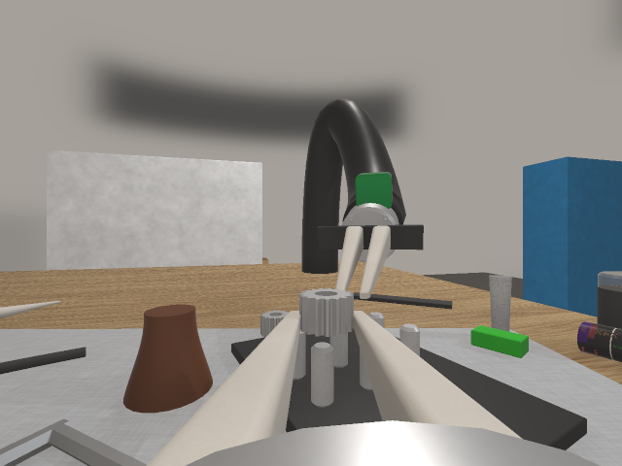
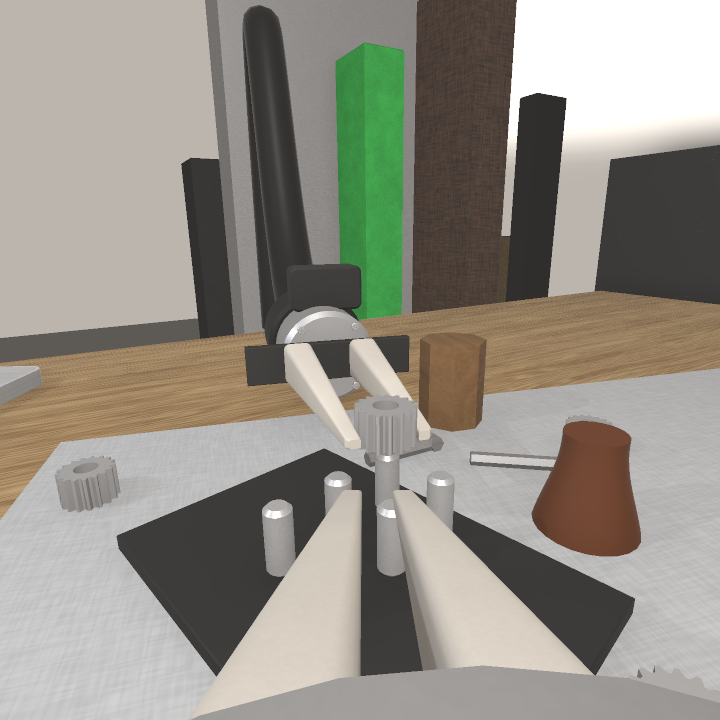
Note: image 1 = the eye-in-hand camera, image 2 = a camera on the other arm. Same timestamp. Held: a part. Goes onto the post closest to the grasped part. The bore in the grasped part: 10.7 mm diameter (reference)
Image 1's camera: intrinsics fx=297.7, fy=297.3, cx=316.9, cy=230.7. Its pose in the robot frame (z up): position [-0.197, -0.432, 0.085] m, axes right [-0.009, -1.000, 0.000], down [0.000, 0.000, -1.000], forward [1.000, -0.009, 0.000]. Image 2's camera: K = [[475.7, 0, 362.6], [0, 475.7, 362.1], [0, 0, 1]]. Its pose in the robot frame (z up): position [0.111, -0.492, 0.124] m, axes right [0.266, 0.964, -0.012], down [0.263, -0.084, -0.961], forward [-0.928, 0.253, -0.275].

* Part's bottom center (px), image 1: x=326, y=327
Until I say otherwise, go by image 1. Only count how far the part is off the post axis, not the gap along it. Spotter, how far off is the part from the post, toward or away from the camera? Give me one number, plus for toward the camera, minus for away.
-3.9 mm
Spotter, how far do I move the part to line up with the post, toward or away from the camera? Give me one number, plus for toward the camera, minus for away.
+3.9 mm
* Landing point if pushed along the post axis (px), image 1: x=326, y=342
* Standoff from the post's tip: 6.8 mm
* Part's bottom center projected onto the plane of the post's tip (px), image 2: x=385, y=456
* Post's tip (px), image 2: x=387, y=451
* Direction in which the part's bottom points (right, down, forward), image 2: [0.01, 0.96, 0.28]
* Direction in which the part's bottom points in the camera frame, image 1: [0.00, 1.00, 0.00]
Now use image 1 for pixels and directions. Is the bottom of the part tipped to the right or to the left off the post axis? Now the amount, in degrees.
0.0°
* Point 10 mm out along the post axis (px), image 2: x=387, y=430
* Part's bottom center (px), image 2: x=385, y=441
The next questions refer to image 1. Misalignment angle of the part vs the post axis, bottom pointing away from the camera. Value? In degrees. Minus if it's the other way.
0.0
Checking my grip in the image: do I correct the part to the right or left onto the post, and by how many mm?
Left, 1.8 mm
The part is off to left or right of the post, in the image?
Right
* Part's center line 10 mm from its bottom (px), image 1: x=326, y=306
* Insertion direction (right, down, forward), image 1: [0.00, 1.00, 0.00]
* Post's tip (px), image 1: x=322, y=345
